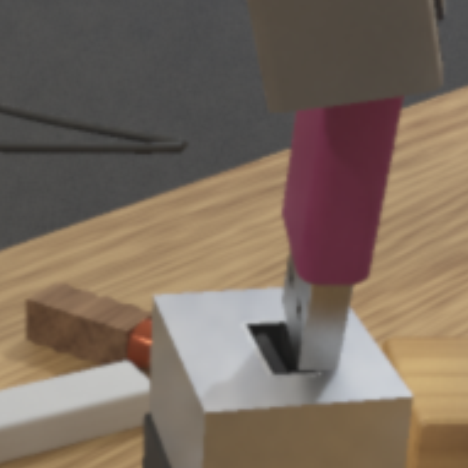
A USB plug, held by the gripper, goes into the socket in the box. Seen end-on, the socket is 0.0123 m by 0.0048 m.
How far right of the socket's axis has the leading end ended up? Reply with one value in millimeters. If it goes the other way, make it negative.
+3.1
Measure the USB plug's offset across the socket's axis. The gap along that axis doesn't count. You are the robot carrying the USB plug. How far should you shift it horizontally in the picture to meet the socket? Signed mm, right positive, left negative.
-3.1 mm
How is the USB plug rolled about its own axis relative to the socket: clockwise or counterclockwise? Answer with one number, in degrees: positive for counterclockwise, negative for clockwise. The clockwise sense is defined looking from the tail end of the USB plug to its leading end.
-6
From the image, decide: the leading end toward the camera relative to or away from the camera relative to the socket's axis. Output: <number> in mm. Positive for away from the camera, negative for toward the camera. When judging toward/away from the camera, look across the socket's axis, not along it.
+0.7
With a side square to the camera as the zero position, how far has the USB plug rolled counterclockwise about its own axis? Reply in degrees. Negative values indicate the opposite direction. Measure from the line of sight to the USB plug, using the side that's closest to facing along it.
+15
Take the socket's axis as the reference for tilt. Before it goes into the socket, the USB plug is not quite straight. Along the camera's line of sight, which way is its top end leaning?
Toward the camera
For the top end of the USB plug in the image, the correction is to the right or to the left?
left
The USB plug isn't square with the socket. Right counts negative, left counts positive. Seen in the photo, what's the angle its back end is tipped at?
-4°
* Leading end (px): (308, 334)
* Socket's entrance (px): (279, 347)
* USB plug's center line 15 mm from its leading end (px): (327, 223)
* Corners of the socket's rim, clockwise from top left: (244, 324), (285, 321), (316, 372), (273, 375)
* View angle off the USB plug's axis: 51°
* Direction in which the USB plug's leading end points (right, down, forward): [-0.09, 0.81, 0.58]
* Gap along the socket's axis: 1.5 mm
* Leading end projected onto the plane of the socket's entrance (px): (308, 346)
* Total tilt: 13°
